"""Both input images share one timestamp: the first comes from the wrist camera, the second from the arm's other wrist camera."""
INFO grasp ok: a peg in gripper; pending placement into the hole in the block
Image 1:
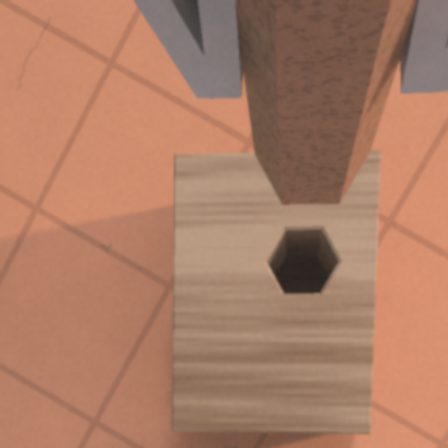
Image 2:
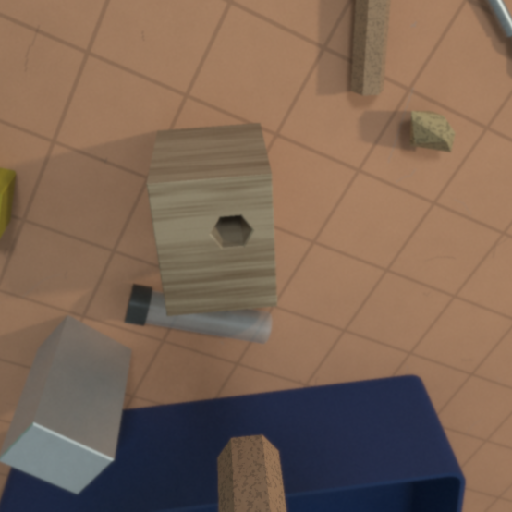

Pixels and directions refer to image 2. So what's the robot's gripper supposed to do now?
It's lined up and straight, so push it straight in.
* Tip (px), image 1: (312,153)
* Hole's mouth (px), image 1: (302,261)
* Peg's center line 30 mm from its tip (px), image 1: (320,59)
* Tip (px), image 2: (248,454)
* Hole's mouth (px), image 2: (231,232)
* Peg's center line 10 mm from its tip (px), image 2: (251,499)
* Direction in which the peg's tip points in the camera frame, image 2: [-0.08, -0.42, 0.90]
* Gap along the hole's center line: 88 mm
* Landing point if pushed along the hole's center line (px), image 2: (231,232)
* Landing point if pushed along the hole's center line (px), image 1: (302,261)
